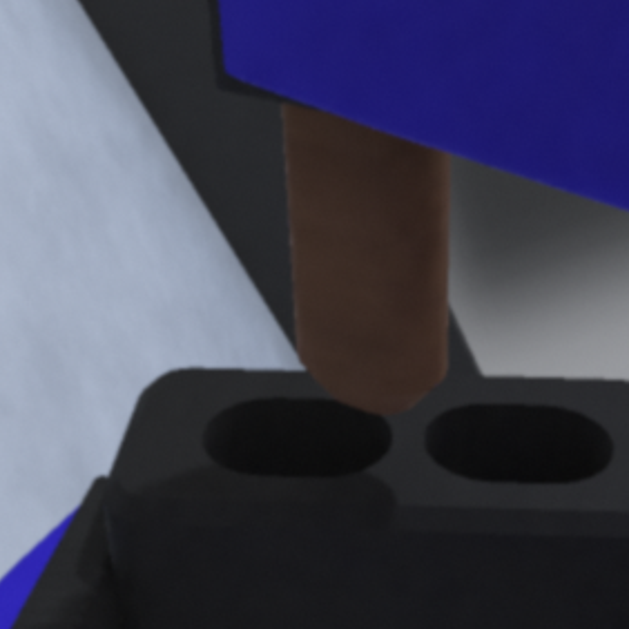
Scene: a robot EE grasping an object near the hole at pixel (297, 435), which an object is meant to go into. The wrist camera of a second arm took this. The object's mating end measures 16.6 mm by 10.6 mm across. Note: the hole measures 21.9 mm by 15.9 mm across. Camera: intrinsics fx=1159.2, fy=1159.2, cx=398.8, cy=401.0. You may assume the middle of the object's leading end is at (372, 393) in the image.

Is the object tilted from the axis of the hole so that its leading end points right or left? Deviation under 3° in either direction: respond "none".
none

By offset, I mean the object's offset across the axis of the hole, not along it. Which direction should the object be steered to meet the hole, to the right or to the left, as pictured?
It should be steered to the left.

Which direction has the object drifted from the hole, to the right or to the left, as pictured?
It has drifted to the right.

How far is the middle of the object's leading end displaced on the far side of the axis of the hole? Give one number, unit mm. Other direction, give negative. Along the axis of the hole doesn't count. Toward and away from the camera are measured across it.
-6

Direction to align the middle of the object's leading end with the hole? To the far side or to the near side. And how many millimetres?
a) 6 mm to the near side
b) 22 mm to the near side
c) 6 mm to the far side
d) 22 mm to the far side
c

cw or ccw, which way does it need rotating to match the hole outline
ccw

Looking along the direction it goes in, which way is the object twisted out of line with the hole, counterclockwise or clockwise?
It's twisted 32° clockwise out of line.

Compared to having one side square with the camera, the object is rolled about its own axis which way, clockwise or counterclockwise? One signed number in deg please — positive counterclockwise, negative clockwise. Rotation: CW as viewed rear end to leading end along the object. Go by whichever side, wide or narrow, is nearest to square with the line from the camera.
-35

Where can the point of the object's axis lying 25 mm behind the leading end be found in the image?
(367, 169)

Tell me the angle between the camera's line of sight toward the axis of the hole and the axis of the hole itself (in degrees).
55°

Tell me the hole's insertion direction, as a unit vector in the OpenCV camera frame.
[-0.02, 0.84, 0.54]

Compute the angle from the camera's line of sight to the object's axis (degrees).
58°

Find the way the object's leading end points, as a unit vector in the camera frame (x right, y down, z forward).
[0.01, 0.84, 0.54]

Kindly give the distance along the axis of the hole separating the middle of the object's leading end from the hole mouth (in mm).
10 mm

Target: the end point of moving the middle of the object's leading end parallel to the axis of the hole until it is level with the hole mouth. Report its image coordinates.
(371, 467)

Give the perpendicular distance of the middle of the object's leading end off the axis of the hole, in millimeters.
10 mm
